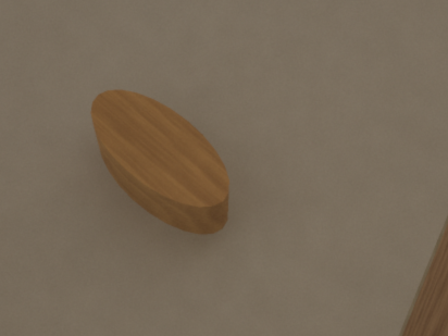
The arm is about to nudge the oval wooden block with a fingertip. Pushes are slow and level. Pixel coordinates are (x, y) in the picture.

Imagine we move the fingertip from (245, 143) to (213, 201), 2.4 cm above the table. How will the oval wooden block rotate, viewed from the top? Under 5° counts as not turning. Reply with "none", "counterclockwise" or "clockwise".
clockwise
